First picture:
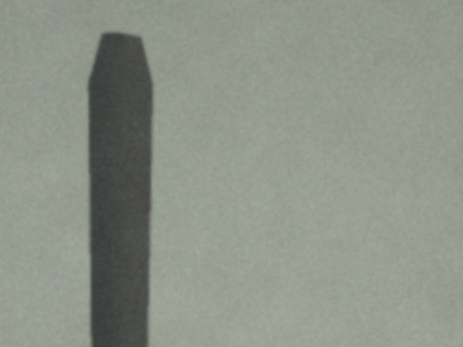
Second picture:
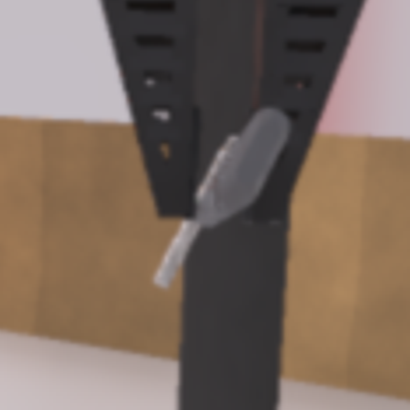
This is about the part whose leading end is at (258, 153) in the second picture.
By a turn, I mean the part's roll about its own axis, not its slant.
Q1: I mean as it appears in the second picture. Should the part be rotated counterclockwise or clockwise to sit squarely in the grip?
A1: Counterclockwise

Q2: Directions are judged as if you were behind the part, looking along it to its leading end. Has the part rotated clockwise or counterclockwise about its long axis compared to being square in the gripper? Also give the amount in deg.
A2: Counterclockwise, 25°
